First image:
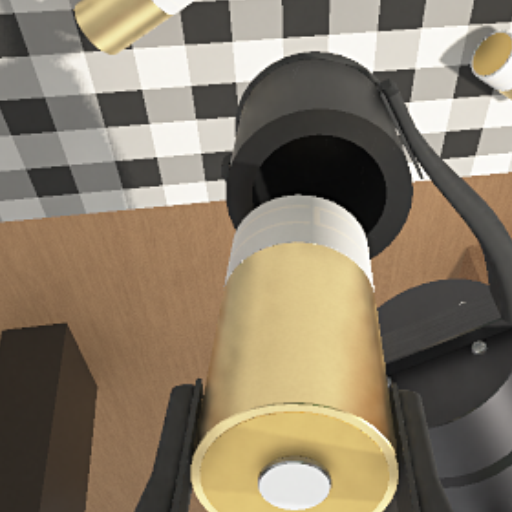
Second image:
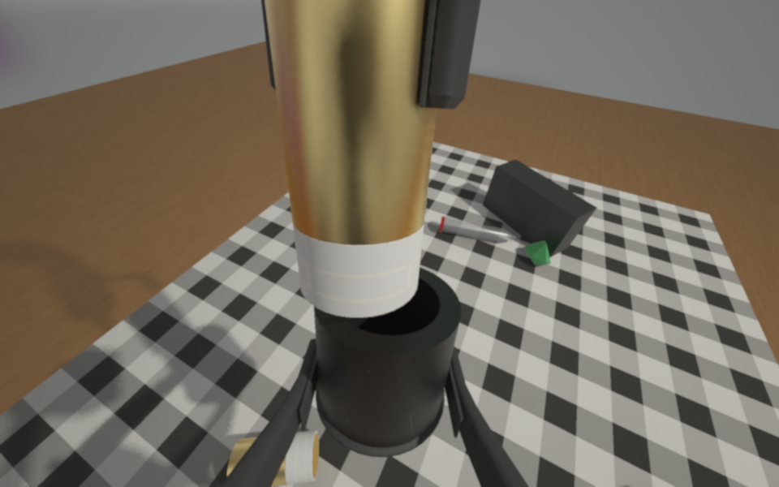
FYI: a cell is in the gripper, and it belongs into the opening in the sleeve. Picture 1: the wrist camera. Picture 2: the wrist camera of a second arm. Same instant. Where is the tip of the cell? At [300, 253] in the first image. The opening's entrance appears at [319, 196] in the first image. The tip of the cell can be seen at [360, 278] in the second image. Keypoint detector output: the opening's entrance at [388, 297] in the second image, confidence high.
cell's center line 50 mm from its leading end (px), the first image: [296, 422]
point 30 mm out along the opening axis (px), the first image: [323, 266]
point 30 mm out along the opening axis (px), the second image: [395, 210]
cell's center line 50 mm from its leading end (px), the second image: [359, 77]
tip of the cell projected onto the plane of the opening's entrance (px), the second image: [359, 308]
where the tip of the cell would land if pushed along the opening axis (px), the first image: [299, 229]

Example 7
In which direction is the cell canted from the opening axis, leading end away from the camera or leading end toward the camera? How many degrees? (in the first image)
toward, 1°

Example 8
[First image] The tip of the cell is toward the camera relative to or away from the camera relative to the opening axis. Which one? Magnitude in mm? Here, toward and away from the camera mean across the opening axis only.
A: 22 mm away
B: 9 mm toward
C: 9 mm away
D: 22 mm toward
C

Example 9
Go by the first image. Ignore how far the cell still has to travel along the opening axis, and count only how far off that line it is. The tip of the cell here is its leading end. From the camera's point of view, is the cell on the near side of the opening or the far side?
The far side.

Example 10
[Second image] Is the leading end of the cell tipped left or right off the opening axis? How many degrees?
right, 1°

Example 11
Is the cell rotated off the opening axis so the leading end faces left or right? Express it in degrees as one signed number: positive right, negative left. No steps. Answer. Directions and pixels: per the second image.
1
